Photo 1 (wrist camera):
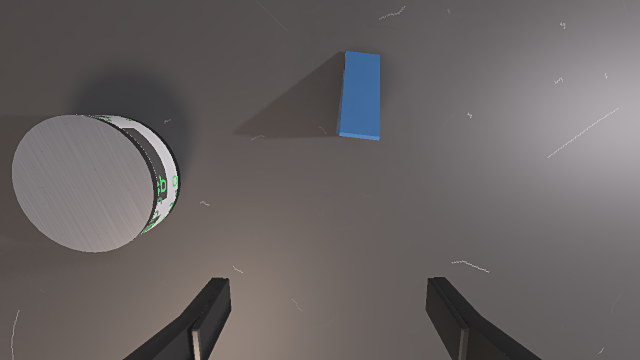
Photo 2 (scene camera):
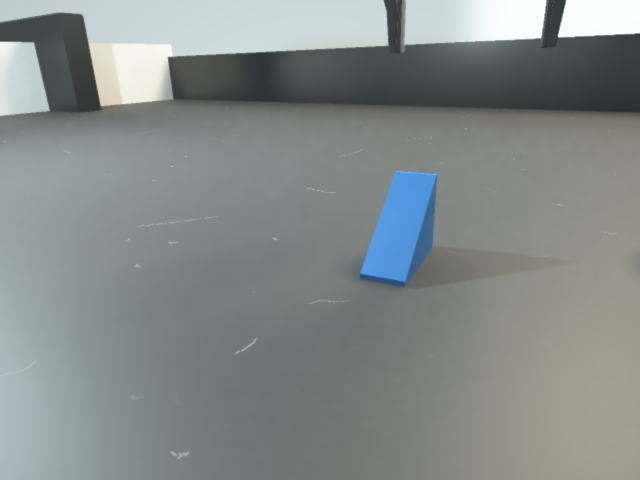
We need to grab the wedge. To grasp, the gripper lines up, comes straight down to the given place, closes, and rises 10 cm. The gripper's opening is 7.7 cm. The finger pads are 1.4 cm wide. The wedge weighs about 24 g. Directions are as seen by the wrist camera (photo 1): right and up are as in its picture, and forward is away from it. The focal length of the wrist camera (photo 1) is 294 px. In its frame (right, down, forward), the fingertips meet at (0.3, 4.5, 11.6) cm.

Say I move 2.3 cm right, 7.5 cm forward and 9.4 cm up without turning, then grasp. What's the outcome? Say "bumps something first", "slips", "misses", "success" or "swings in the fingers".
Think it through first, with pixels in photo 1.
Open fingertips: (300, 104) and (419, 103)
Their height above the table: 1.0 cm
Way in: clear.
The fingers overlap it by 2.4 cm from their tips.
Width at the pads: 2.3 cm
Once gripped, the pads press on it head-on.
Weight: about 24 g
Center of mass: (358, 105), 0.1 cm horizontally from the middle of where it's gripped
The pads can hold that.
Answer: success
